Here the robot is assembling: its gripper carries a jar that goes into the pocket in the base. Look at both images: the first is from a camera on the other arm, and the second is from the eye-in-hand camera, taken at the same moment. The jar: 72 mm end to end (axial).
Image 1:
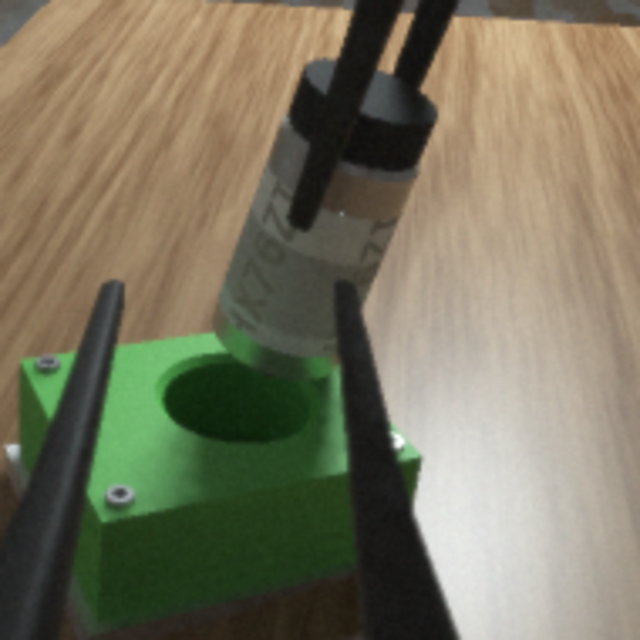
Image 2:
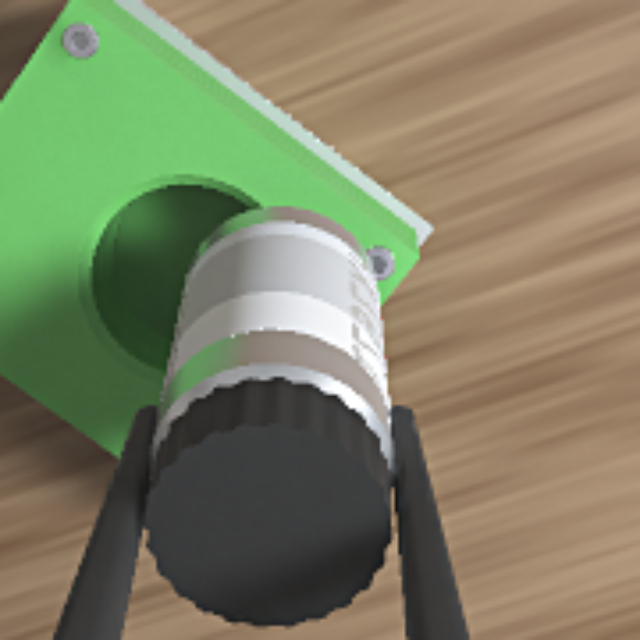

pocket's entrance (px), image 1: [237, 395]
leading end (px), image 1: [273, 343]
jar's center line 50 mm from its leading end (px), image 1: [339, 173]
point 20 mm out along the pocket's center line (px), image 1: [245, 322]
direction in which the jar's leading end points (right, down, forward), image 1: [-0.31, 0.85, 0.43]
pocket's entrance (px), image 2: [186, 283]
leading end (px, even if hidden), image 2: [282, 291]
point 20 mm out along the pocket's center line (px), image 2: [170, 310]
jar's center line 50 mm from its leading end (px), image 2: [273, 440]
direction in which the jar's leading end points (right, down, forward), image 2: [0.00, -0.45, 0.89]
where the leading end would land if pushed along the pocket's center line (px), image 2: [284, 283]
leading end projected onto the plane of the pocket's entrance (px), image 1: [271, 364]
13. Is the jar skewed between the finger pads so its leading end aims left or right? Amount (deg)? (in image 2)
0°
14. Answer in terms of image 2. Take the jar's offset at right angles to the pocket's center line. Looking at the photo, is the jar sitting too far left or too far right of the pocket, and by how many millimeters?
Too far right, 18 mm
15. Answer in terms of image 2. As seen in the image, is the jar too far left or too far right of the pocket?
Too far right
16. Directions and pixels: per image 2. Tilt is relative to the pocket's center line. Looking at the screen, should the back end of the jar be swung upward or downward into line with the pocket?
upward
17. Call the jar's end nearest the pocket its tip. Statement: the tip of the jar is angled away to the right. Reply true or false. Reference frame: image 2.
false
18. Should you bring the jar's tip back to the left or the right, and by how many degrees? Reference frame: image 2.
The right, 2°
